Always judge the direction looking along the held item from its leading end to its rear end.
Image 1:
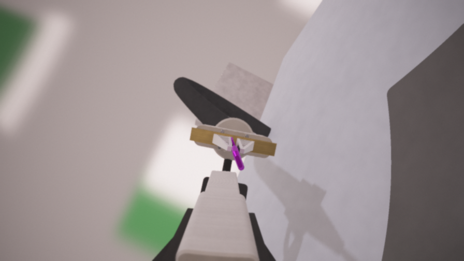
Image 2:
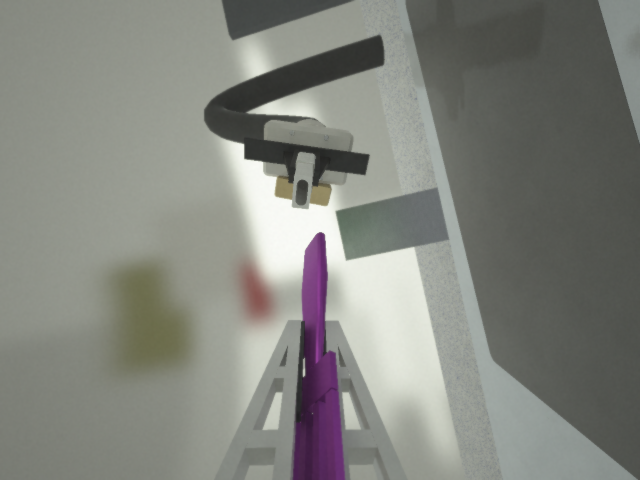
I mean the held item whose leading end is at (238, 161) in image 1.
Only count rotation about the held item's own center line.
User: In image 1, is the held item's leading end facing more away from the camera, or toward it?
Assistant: toward

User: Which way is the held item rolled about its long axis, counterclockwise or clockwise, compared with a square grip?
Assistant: counterclockwise

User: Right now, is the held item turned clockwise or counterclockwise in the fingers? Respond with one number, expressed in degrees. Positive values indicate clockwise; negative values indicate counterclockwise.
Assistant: -32
